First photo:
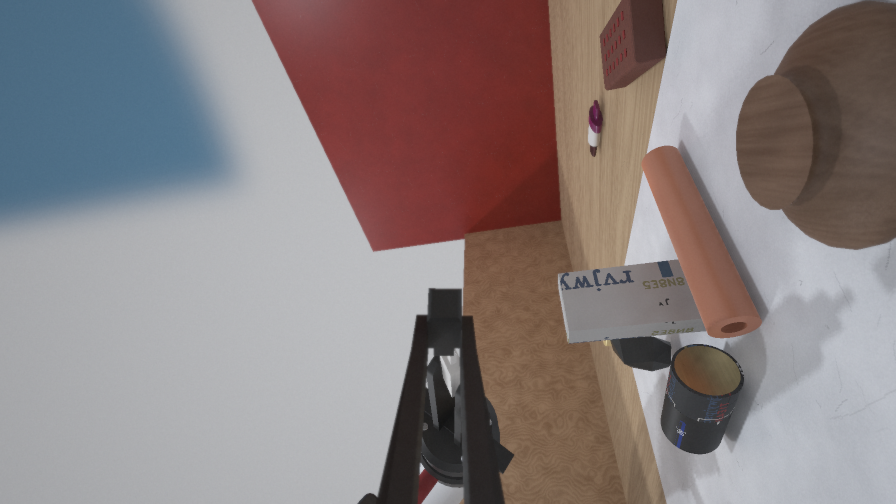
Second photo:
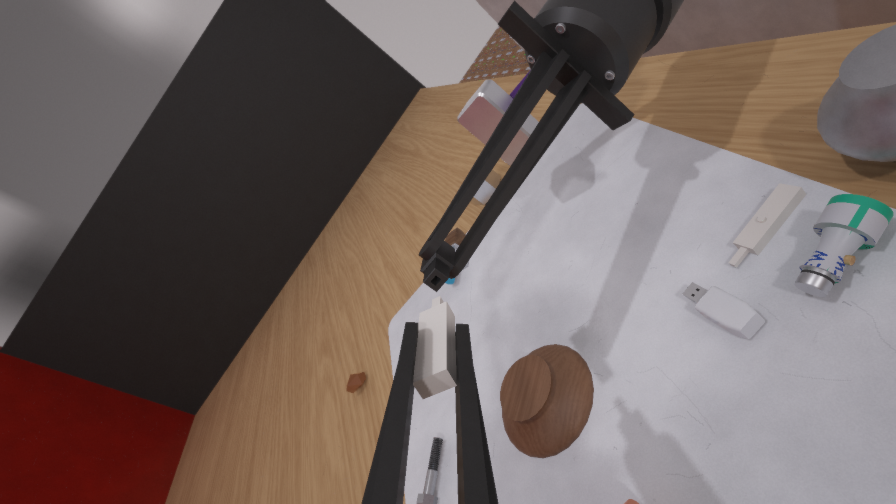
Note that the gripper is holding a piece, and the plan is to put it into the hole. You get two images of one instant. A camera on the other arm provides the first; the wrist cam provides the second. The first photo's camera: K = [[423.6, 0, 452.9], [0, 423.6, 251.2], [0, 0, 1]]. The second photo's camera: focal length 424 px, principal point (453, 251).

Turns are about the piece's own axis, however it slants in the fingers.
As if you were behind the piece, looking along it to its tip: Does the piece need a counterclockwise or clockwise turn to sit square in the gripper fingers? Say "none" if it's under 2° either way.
clockwise
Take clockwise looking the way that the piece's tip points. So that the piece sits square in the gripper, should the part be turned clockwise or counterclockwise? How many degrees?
clockwise, 28.8°
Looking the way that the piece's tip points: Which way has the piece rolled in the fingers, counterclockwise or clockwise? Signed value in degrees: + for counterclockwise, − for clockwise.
+28.8
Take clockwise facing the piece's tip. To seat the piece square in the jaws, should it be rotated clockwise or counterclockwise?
counterclockwise
